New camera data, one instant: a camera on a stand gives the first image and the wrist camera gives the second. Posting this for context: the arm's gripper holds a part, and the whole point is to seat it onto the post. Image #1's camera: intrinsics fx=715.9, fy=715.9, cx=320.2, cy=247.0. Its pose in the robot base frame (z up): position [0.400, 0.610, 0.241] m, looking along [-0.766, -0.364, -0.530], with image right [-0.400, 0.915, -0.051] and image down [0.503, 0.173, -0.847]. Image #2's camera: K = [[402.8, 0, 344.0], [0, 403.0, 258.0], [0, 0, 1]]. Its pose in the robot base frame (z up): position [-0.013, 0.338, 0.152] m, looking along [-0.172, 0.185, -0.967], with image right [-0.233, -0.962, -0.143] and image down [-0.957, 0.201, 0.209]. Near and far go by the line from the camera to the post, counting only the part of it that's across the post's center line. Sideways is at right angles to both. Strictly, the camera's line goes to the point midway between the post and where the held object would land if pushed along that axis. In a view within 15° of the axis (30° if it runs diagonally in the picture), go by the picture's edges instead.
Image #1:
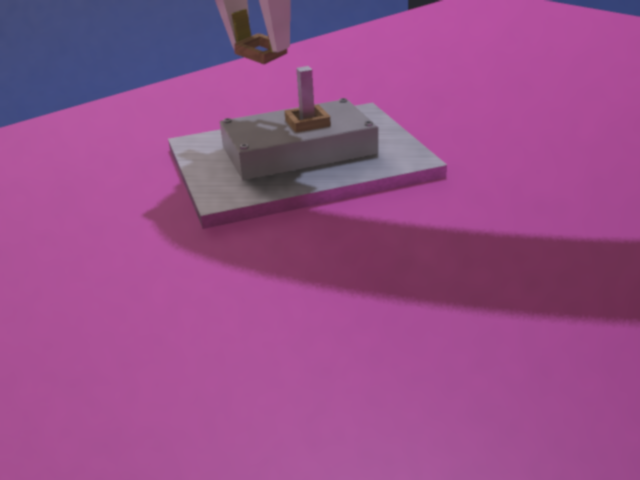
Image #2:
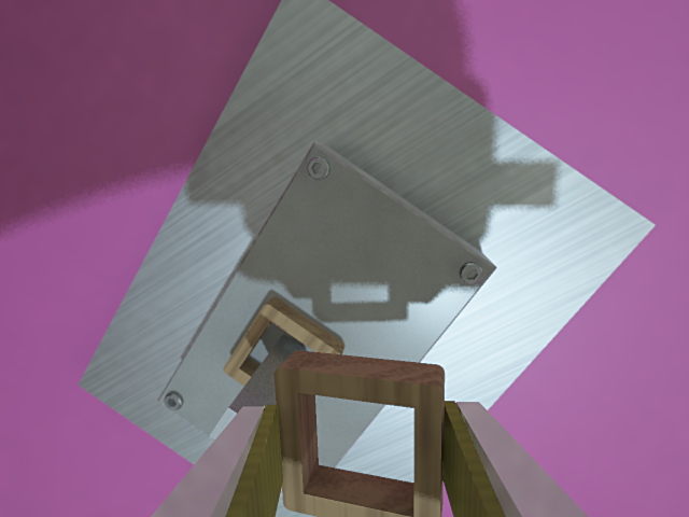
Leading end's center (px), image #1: (261, 53)
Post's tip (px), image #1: (304, 68)
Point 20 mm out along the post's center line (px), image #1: (302, 41)
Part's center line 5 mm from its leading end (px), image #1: (261, 47)
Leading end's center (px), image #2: (366, 427)
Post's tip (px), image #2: (235, 433)
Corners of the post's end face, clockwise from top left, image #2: (228, 407), (262, 431), (242, 458), (209, 436)
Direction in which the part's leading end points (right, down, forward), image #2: [0.29, -0.19, 0.94]
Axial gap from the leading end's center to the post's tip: 9.8 mm
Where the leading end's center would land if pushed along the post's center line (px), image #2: (370, 398)
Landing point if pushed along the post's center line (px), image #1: (262, 66)
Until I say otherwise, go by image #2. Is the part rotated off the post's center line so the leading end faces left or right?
Right
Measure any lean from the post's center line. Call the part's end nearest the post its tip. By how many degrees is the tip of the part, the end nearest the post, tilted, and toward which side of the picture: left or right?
9° to the right
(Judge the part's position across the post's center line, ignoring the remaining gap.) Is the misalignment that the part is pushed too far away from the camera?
No
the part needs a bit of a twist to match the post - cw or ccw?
cw
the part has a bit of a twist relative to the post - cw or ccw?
ccw
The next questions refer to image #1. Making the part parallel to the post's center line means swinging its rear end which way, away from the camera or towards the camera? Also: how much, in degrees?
Away, 6°
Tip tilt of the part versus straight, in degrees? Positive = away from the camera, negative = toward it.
+6°
